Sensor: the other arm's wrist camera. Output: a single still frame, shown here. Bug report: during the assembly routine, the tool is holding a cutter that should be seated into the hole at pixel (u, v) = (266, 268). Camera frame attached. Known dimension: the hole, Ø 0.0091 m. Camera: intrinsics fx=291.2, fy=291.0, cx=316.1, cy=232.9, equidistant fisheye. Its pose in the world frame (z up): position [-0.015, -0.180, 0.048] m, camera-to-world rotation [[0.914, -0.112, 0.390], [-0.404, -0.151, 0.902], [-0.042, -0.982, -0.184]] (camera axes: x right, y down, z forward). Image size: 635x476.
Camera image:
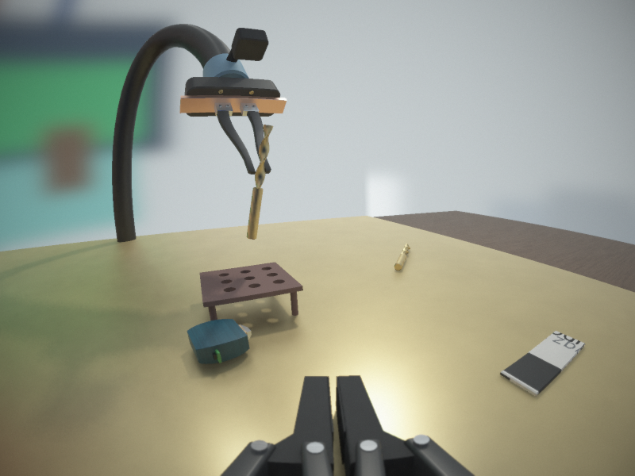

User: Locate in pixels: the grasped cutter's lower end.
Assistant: (251, 238)
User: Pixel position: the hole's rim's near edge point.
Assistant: (266, 270)
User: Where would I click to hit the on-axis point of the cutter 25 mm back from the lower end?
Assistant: (255, 208)
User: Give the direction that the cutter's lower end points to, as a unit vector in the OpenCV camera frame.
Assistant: [-0.16, 0.98, 0.14]
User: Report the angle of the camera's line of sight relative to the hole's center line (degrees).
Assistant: 73.1
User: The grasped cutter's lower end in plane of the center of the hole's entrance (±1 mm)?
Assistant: no
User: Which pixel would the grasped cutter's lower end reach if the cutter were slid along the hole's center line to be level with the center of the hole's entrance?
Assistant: (254, 270)
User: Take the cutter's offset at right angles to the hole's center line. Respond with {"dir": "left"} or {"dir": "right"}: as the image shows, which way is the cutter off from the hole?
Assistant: {"dir": "left"}
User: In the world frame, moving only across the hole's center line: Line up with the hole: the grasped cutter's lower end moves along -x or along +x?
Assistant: +x
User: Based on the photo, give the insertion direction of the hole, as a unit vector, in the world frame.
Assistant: [0.00, 0.00, -1.00]
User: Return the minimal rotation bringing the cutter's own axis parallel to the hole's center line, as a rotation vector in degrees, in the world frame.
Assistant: [-3, -11, 0]
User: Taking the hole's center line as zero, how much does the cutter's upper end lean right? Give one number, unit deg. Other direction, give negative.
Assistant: 11.7
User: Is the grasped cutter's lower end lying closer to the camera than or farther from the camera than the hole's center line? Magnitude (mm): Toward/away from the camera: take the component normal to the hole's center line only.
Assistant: Hard to tell from this view: somewhere between 11.0 mm closer and 2.0 mm farther. A closer look or another angle would help.
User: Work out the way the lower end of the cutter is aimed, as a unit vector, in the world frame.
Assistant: [-0.20, 0.05, -0.98]
